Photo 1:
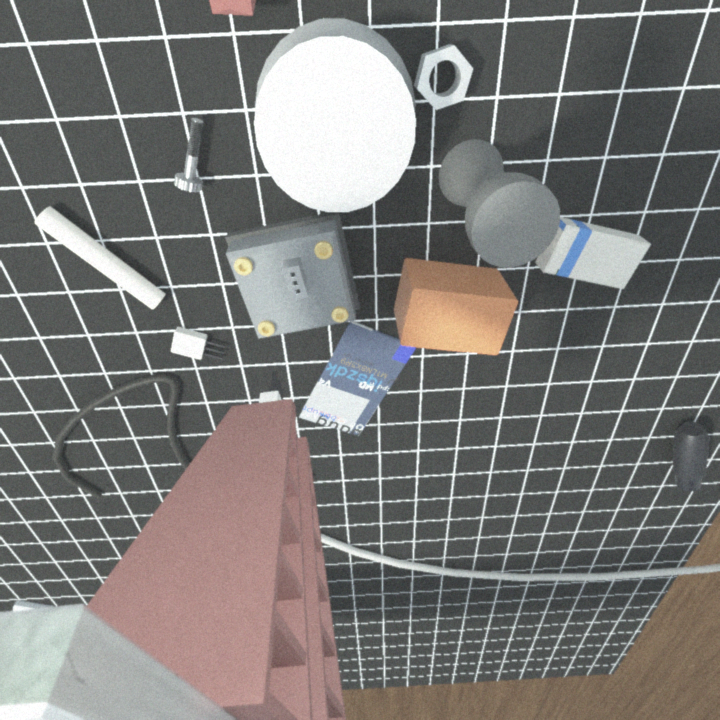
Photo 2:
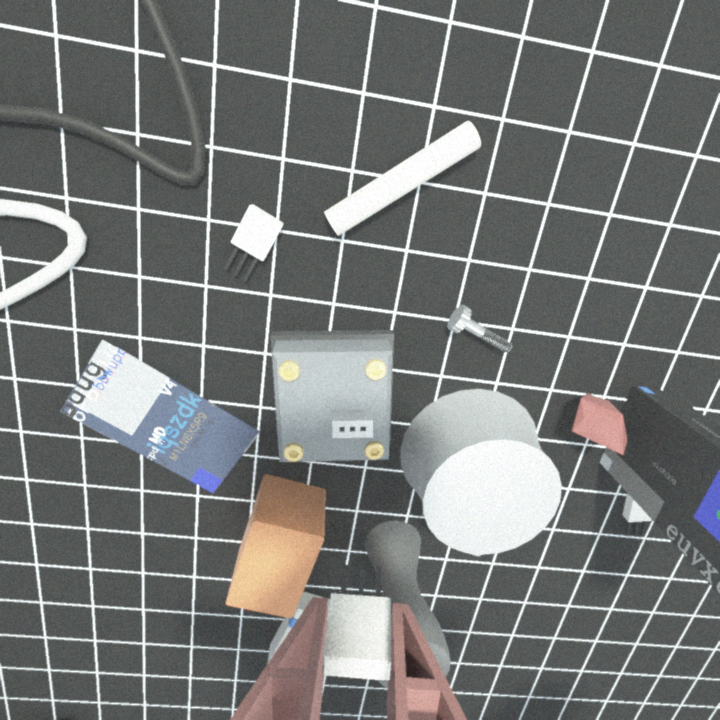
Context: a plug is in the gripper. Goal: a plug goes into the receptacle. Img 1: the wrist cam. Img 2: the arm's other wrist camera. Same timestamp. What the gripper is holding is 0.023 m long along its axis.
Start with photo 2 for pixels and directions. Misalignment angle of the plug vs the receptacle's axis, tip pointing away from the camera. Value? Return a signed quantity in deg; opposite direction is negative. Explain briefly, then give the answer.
Tip at (362,567)
20 mm back along its center line: (357,654)
If it were straight, that would be at (368,656)
The difference has a component of 2.2 px toward the camera
At about 3.96 px/mm, that's 2.2 / 3.96 = 0.6 mm
Its back end leans asin(0.6 / 20) = 2° that way, so its tip points away from the camera
So: 2
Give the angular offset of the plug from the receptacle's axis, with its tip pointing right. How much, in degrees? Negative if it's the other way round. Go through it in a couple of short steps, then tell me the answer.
Tip at (362,567)
20 mm back along its center line: (357,654)
If it were straight, that would be at (368,656)
The difference has a component of 11.2 px left
At about 5.72 px/mm, that's 11.2 / 5.72 = 2.0 mm
Its back end leans asin(2.0 / 20) = 6° that way, so its tip points right
So: 6
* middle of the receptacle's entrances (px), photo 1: (295,283)
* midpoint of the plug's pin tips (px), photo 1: (278,381)
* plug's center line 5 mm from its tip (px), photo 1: (277,394)
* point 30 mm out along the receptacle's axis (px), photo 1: (288,326)
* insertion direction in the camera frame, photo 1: [-0.04, -0.59, 0.81]
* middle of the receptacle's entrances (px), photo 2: (352,429)
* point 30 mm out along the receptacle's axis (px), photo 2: (356,485)
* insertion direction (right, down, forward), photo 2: [-0.05, -0.37, 0.93]
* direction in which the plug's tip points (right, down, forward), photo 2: [0.05, -0.35, 0.93]
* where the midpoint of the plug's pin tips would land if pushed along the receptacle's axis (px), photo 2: (352,428)
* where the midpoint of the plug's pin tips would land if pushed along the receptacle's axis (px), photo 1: (294,283)
